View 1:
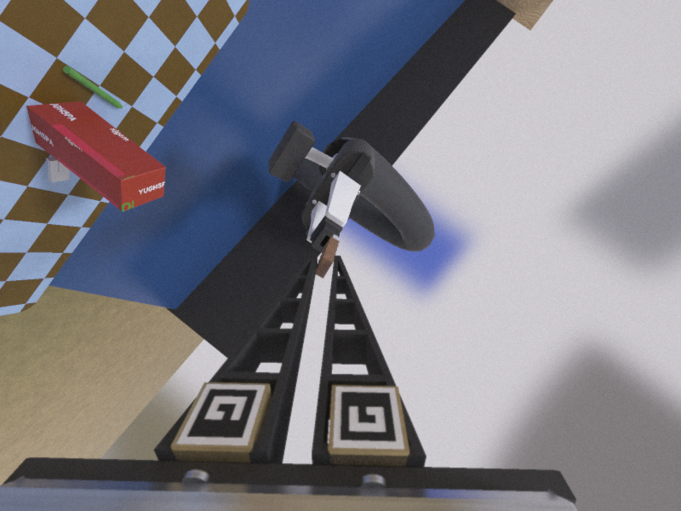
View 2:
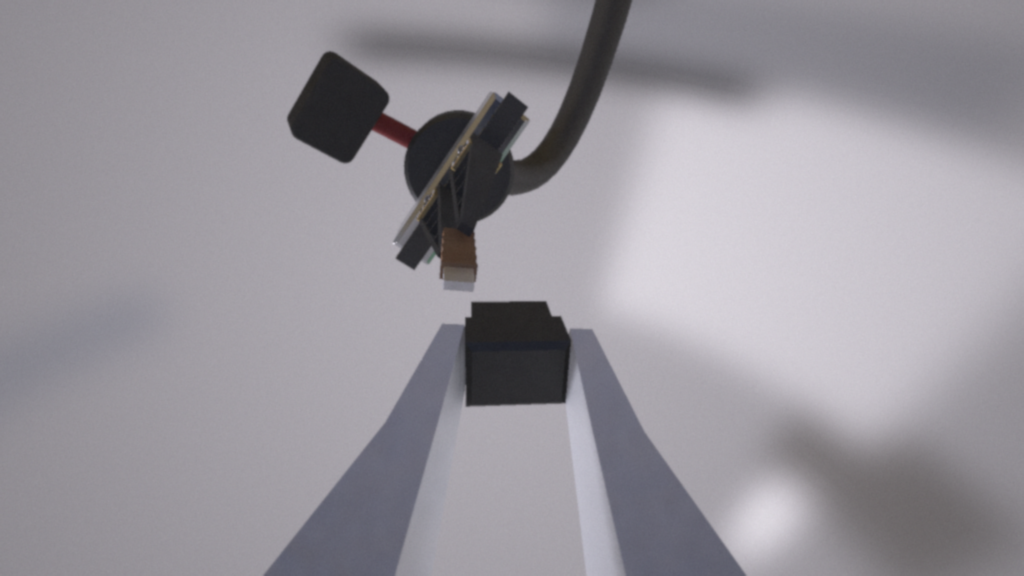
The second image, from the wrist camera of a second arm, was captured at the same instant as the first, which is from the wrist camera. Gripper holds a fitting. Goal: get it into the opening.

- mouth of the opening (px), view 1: (324, 241)
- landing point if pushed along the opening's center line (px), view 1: (334, 227)
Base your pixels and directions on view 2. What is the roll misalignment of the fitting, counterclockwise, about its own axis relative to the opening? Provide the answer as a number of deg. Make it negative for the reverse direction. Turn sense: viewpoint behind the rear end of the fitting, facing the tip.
6.1
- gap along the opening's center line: 24 mm
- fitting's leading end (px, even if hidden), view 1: (332, 241)
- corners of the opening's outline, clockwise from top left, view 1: (326, 234), (330, 237), (323, 247), (319, 244)
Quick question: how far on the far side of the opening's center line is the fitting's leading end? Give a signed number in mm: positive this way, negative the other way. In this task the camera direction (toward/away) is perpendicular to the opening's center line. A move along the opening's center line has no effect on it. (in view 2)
-1
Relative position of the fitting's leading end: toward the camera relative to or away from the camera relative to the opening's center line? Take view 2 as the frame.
toward
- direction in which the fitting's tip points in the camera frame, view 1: [0.09, -0.38, 0.92]
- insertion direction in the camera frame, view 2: [0.10, 0.37, -0.92]
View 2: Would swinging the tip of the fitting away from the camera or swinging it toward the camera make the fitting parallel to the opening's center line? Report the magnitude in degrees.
toward, 5.4°
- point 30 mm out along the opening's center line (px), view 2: (500, 279)
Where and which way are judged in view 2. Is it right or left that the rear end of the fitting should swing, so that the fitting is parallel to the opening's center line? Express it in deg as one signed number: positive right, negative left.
0.3
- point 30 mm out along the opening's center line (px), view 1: (321, 260)
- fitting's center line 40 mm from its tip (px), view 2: (458, 236)
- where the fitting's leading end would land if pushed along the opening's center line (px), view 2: (457, 322)
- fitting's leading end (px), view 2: (458, 286)
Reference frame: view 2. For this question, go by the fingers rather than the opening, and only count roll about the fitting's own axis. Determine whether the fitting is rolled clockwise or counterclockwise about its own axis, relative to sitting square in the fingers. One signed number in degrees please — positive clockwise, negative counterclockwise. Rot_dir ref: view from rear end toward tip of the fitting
28.6
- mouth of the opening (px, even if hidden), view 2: (508, 323)
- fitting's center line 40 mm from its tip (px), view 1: (323, 267)
